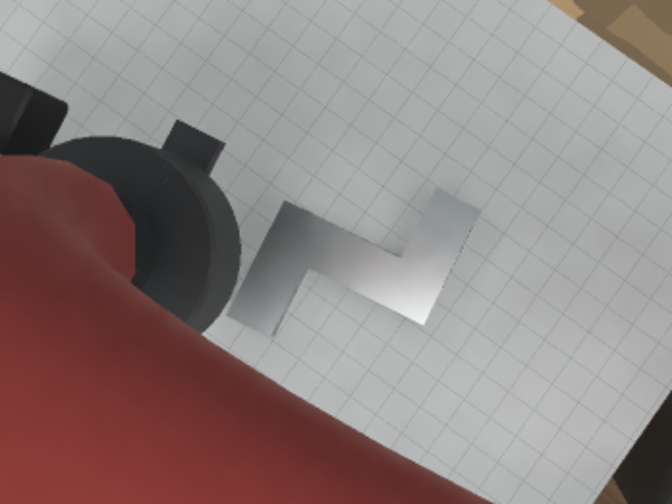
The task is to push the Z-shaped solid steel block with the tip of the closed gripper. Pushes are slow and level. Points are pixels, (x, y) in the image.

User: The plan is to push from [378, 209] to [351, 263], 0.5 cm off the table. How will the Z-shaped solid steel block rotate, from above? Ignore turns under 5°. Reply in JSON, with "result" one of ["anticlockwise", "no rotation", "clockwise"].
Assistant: {"result": "no rotation"}
